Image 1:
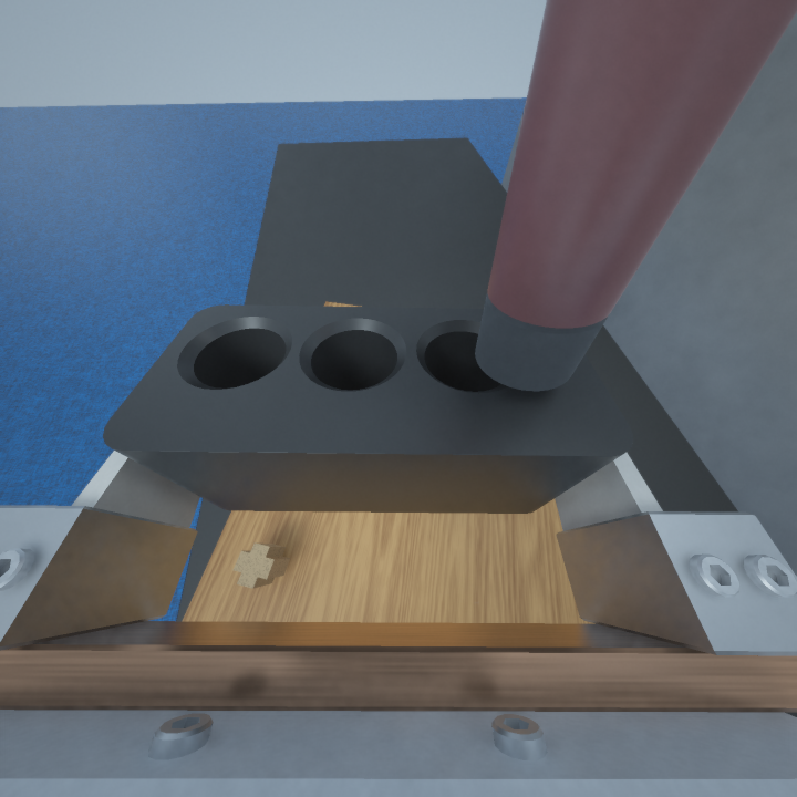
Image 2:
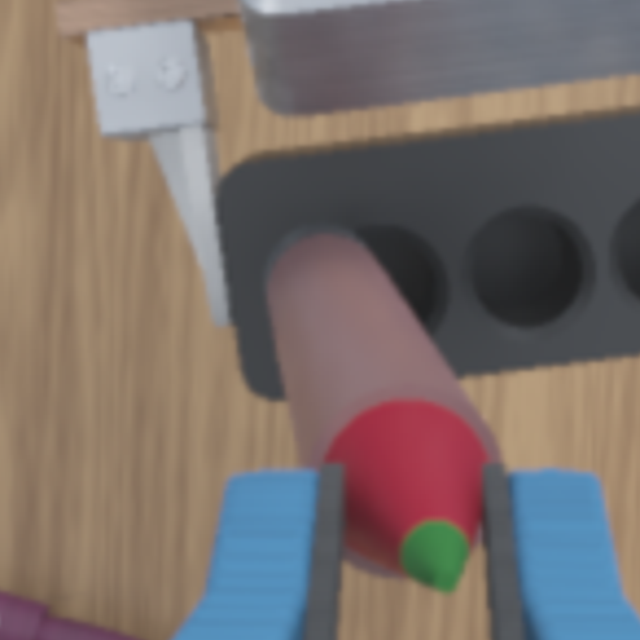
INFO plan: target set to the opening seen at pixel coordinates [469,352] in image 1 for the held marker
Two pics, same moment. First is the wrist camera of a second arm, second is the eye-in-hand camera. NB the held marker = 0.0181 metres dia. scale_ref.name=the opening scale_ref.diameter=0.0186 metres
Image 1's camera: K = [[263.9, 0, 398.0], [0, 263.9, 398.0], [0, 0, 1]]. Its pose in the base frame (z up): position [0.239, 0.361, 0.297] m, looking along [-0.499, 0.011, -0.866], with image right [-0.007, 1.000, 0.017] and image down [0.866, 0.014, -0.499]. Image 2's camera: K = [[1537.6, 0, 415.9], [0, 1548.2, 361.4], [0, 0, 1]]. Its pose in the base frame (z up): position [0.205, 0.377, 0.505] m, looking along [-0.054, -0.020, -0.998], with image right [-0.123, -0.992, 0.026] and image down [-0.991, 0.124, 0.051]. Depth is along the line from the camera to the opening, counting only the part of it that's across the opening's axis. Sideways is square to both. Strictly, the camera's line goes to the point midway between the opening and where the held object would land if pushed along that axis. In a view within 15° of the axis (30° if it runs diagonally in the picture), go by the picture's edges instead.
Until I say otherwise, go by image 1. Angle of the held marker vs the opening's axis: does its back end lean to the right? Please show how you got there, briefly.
Leading end at (521, 360)
30 mm back along its center line: (598, 159)
If it were straight, that would be at (625, 161)
The difference has a component of 26.5 px to the left
At about 10.05 px/mm, that's 26.5 / 10.05 = 2.6 mm
Its back end leans asin(2.6 / 30) = 5° that way, so its leading end points to the right
Final answer: no
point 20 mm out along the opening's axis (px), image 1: (499, 252)
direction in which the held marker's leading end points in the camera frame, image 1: [0.06, 0.64, 0.76]
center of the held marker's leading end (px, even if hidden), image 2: (320, 278)
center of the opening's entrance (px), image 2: (381, 292)
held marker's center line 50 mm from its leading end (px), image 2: (346, 340)
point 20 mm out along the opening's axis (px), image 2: (384, 311)
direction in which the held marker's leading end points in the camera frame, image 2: [-0.13, -0.21, 0.97]
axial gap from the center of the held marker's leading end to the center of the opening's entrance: 1.3 mm
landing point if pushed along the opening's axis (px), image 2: (320, 277)
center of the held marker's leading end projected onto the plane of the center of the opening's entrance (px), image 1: (518, 364)
